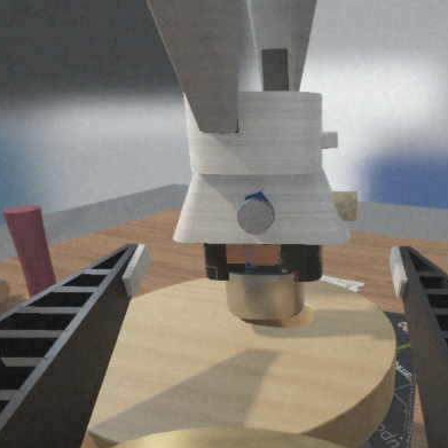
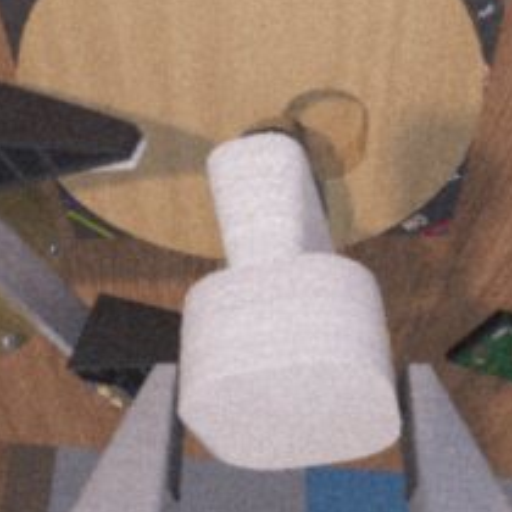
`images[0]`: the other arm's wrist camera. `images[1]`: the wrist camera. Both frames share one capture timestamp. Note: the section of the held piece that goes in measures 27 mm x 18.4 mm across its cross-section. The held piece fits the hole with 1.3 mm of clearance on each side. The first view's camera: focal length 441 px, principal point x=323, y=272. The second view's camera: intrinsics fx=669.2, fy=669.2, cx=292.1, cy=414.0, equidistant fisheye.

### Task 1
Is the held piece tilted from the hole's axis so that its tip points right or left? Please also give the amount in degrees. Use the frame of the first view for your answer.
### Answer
1 deg left
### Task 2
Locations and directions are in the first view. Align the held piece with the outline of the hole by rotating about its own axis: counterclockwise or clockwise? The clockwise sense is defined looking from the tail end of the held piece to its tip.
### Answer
Clockwise
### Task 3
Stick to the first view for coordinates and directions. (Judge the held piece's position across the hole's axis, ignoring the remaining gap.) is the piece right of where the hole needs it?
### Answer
no
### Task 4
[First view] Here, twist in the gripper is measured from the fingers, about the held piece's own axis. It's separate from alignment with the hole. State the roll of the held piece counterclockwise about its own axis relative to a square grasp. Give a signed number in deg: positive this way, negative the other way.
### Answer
14
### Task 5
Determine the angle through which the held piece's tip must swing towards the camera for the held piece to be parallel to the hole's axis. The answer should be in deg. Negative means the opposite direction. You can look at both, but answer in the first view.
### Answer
-2
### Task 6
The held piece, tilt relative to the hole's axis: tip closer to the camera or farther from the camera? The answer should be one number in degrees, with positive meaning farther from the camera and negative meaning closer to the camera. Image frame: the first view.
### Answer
-2
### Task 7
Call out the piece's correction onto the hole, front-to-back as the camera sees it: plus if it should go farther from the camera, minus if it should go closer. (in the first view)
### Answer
+9.8 mm
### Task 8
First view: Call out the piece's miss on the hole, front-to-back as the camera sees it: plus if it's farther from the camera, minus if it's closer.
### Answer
-9.8 mm
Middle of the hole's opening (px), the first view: x=276, y=312
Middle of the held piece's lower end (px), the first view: x=266, y=308
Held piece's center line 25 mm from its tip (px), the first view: x=263, y=240
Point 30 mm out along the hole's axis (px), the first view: x=272, y=237
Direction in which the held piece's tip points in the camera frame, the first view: [0.00, 0.94, 0.33]
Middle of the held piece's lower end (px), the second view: x=281, y=157
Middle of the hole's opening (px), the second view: x=324, y=138
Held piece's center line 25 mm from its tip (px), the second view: x=284, y=233
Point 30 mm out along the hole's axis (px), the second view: x=328, y=225
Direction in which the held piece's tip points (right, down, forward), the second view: [-0.04, -0.89, 0.46]
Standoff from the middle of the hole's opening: 6.9 mm
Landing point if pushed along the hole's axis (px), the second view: x=281, y=139
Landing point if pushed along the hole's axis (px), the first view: x=267, y=325
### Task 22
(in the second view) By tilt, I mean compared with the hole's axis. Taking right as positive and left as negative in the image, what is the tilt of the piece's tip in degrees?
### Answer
-3°
